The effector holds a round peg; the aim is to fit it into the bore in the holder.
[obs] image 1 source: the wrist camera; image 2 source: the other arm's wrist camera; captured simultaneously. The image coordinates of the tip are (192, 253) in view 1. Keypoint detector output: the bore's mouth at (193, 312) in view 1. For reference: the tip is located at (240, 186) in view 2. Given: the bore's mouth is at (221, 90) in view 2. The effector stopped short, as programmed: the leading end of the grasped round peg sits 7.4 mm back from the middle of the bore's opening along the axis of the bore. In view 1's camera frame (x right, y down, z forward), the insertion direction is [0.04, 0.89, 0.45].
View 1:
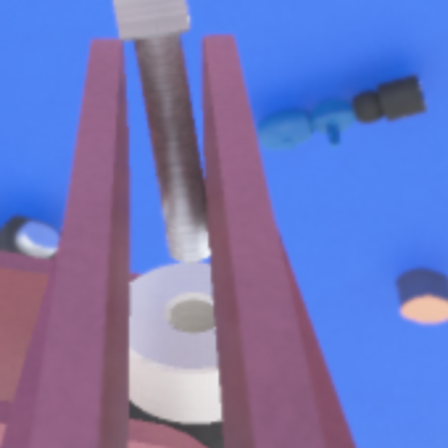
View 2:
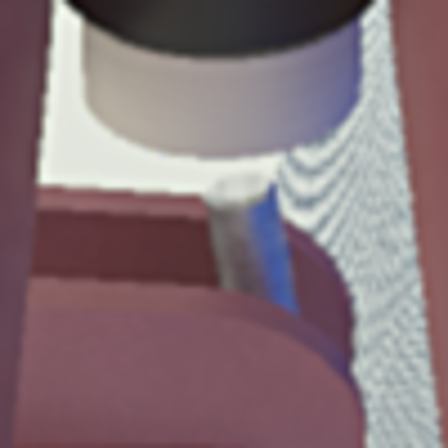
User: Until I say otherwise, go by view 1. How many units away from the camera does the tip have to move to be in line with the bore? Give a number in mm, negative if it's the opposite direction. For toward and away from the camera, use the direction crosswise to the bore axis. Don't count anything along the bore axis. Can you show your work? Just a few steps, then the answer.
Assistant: View 1: tip at (192, 253), bore at (193, 312)
View 2: tip at (240, 186), bore at (221, 90)
Let g be the gap along the axis, d the offset away from view 1's camera, and s the offset to the right in view 1
s ≈ 0.0 mm
In view 1 it looks 6.4 mm out along the axis: 0.76 g + 0.65 d = 6.4
In view 2 it looks 1.2 mm across the axis (right is positive): 1.0 d - 0.02 s = 1.2
Solving: g = 7.4 mm, d = 1.2 mm
So: -1.2
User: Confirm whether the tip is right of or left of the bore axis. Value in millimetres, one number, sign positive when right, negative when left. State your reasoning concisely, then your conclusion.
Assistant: Tip at (192, 253), bore at (193, 312)
Gap along the axis ≈ 7.4 mm
Pushed straight in, it lands at (193, 305)
Its miss has a component of 0.3 px left
Scale that way ≈ 8.78 px/mm
Offset = 0.3 / 8.78 = 0.0 mm
So: 0.0
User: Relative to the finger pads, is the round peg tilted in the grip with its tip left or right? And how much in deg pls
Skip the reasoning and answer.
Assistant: Right, 7 deg
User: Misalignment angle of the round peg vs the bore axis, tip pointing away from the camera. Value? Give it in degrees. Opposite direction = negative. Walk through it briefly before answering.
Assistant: Tip at (192, 253)
20 mm back along its center line: (165, 86)
If it were straight, that would be at (188, 97)
The difference has a component of 14.2 px farther from the camera
At about 4.68 px/mm, that's 14.2 / 4.68 = 3.0 mm
Its back end leans asin(3.0 / 20) = 9° that way, so its tip points closer to the camera
So: -9
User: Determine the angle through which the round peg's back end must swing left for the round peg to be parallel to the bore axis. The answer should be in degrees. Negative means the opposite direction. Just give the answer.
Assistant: -7
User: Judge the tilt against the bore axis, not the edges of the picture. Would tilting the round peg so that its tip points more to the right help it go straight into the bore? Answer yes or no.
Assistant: no
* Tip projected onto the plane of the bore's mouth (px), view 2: (239, 90)
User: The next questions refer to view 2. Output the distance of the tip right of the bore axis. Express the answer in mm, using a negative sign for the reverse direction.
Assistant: 1.2
